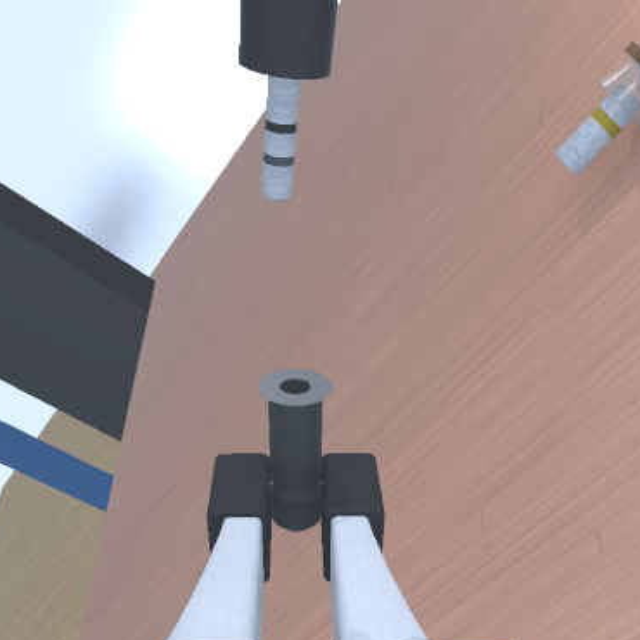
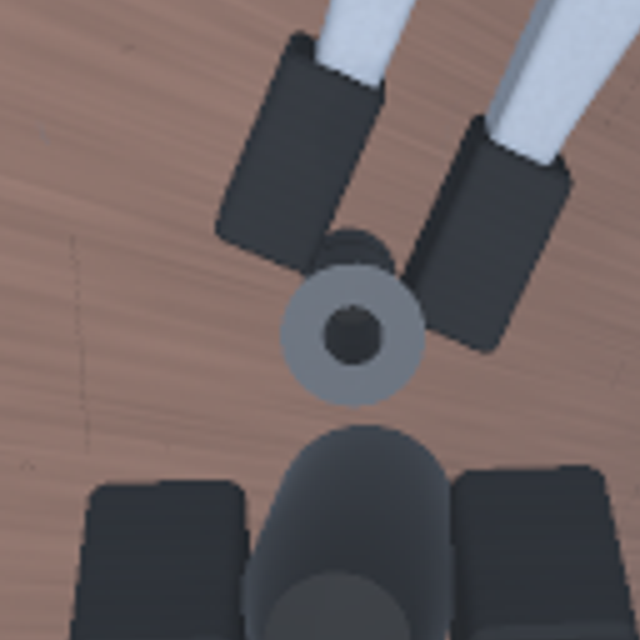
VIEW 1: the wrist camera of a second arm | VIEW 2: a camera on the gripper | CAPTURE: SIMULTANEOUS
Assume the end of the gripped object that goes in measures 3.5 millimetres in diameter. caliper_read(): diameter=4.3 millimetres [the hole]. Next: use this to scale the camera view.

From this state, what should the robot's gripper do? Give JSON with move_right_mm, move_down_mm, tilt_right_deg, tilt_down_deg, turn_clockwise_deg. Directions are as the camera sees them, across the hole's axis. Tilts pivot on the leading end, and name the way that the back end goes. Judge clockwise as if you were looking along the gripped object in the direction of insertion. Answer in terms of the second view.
{"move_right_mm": -1.0, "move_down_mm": -2.8, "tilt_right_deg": 4, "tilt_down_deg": 5, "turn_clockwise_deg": 0}
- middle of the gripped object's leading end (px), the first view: (276, 198)
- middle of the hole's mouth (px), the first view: (295, 386)
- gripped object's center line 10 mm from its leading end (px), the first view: (282, 107)
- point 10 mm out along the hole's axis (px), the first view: (294, 317)
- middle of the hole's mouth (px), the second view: (353, 335)
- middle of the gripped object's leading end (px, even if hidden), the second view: (376, 466)
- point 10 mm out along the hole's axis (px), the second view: (355, 368)
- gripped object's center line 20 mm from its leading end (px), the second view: (360, 536)
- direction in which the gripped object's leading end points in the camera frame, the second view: [0.01, -0.27, 0.96]
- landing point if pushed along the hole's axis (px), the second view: (368, 374)
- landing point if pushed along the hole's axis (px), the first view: (280, 379)
